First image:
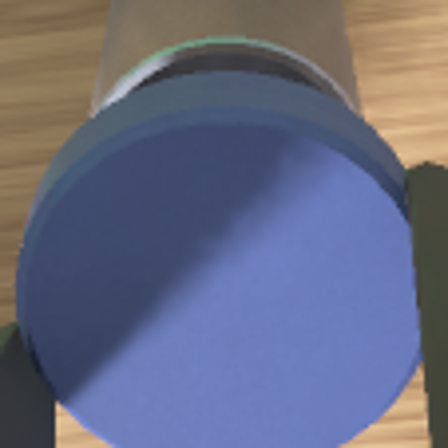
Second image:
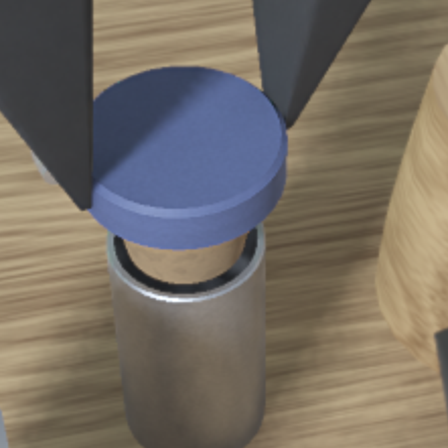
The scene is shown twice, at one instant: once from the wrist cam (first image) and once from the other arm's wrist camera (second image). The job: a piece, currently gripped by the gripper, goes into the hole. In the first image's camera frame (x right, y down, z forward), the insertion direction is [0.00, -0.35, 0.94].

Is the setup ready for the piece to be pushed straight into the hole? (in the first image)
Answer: Yes. It's lined up and straight, so push it straight in.
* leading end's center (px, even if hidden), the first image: (226, 174)
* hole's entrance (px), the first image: (226, 173)
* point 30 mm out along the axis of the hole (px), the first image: (226, 332)
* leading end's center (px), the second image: (185, 238)
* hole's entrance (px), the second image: (185, 238)
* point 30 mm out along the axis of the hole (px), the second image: (178, 113)
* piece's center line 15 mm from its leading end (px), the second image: (182, 178)
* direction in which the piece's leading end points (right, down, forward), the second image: [0.01, 0.66, 0.75]
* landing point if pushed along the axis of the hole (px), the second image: (185, 238)
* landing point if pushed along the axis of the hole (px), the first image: (226, 174)
